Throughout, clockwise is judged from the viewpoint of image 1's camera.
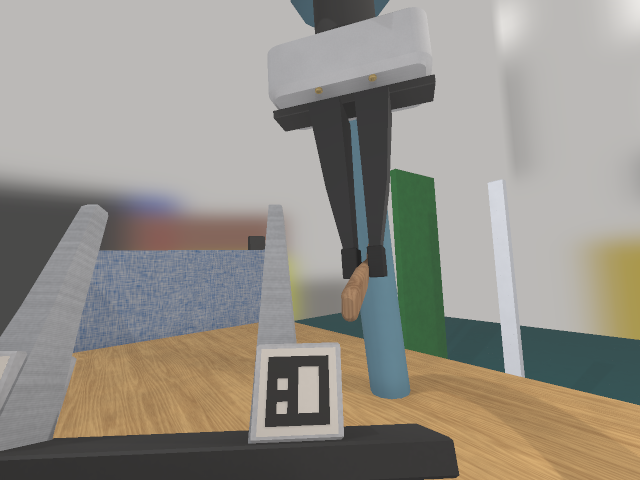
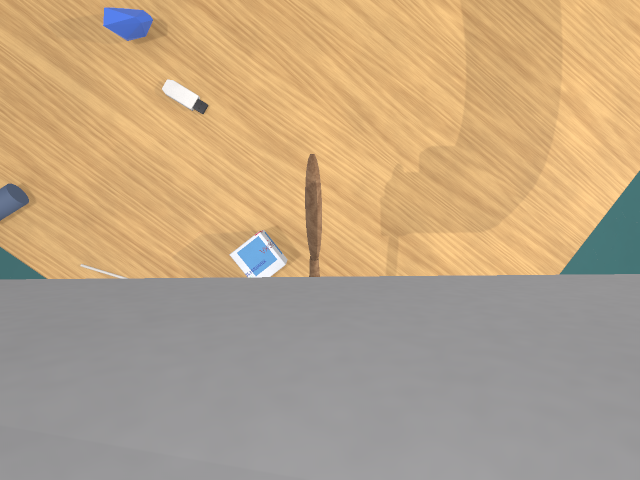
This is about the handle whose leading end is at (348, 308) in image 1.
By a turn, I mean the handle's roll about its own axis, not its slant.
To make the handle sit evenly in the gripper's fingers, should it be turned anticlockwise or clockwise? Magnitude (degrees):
Anticlockwise, 6°
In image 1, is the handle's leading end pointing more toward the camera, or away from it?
Toward
